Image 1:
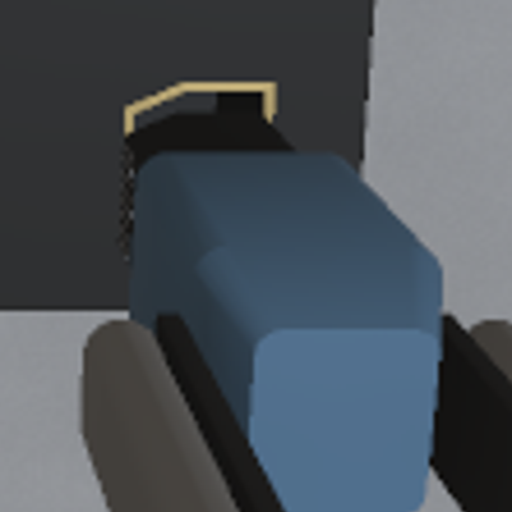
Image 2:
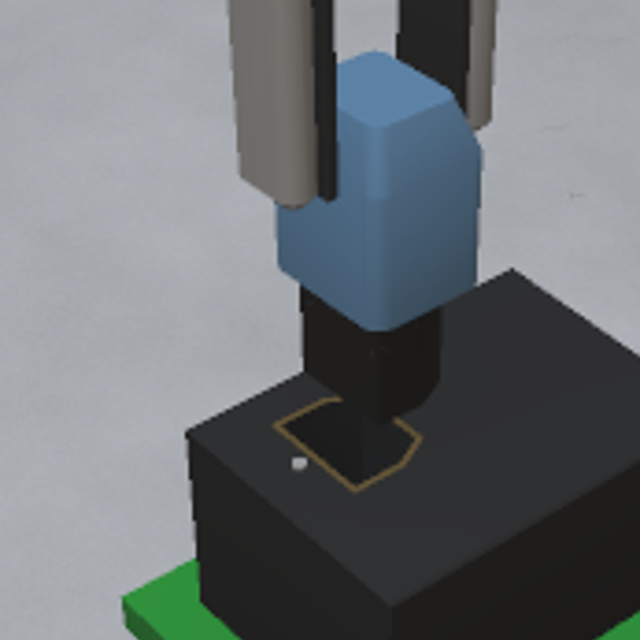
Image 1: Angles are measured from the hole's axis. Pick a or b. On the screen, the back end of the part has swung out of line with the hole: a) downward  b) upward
a
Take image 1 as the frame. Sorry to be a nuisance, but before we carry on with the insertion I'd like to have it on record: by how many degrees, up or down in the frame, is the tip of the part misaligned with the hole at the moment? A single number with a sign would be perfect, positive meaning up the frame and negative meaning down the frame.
+2°
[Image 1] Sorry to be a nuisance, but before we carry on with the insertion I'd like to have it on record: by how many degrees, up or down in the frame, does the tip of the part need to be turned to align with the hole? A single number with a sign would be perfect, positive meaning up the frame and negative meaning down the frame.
-2°
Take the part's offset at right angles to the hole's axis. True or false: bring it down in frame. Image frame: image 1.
True
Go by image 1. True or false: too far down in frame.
False
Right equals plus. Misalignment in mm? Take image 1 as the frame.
-2.9 mm
